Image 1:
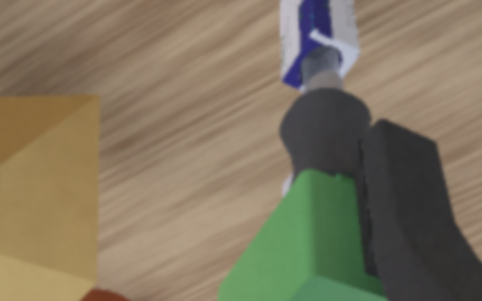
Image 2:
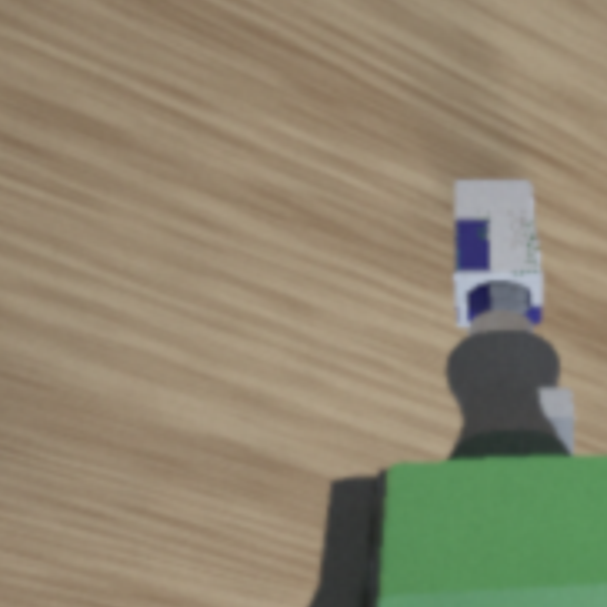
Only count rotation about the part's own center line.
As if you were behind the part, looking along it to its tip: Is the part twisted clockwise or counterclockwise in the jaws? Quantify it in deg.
0°
